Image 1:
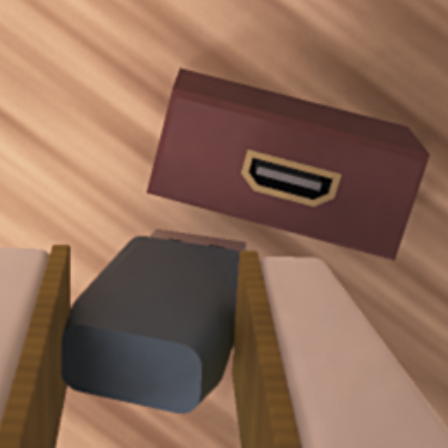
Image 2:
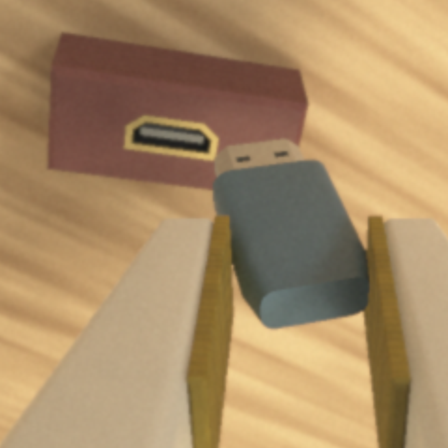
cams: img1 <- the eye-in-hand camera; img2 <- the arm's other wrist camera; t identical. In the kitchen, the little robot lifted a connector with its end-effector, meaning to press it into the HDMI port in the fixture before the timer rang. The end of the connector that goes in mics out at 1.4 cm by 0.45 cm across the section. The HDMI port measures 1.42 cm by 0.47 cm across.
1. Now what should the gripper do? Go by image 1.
Tilt the connector's tail end 8° right and 8° away from the camera, pivoting on its tip. Turn it 11° clockwise, as seen from its tail end. Shift the connector 15 mm right and 4 mm towards the camera. Then slide it straight in.
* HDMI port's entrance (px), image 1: (289, 180)
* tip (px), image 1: (200, 249)
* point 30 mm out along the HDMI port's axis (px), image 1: (305, 267)
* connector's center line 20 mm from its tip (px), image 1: (167, 304)
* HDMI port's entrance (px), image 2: (172, 137)
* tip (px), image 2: (256, 153)
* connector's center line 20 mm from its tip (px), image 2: (286, 230)
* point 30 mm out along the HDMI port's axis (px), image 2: (169, 226)
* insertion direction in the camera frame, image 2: [-0.10, -0.60, 0.79]
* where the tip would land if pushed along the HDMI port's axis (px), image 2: (250, 107)
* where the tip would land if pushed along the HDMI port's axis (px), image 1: (205, 202)
